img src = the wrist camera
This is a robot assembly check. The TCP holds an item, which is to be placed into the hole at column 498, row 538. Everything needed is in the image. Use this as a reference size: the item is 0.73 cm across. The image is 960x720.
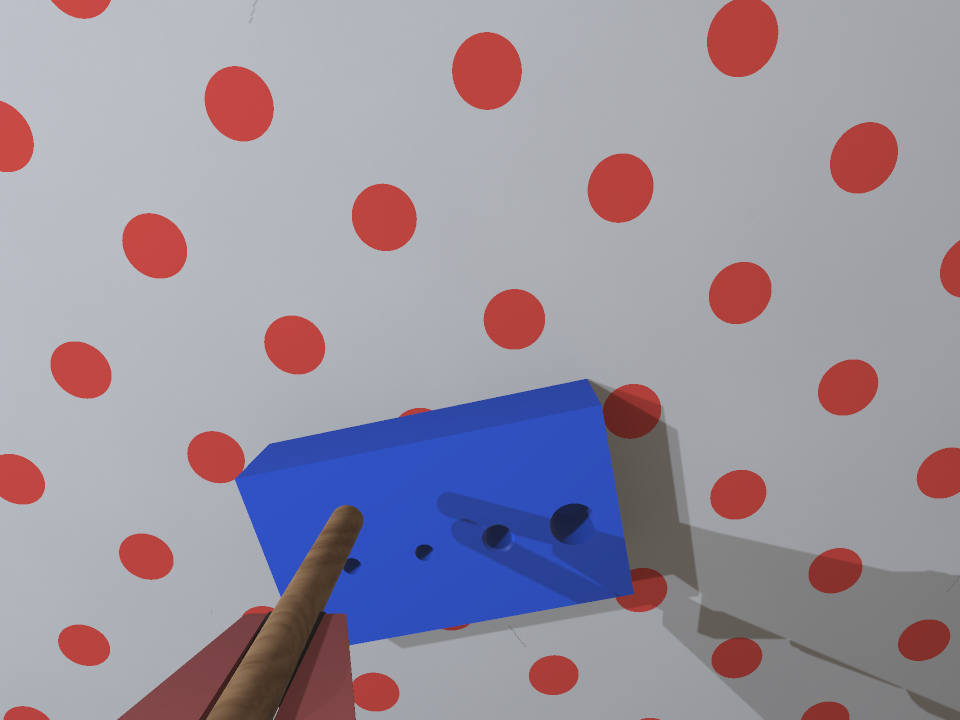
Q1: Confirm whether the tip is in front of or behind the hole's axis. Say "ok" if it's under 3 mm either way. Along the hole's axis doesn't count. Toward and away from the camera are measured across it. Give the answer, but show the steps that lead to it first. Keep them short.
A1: Tip at (348, 518), hole at (498, 538)
Gap along the axis ≈ 20.2 mm
Pushed straight in, it lands at (369, 475)
Its miss has a component of 37.4 px toward the viewer
Scale that way ≈ 3.31 px/mm
Offset = 37.4 / 3.31 = 11.3 mm
Answer: in front
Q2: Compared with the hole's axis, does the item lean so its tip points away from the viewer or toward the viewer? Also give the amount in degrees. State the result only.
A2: away, 6°
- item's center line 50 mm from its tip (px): (254, 693)
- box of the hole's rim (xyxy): [484, 526, 512, 550]
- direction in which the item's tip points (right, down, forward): [-0.03, -0.18, 0.98]
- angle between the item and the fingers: 6°
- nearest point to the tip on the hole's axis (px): (498, 589)
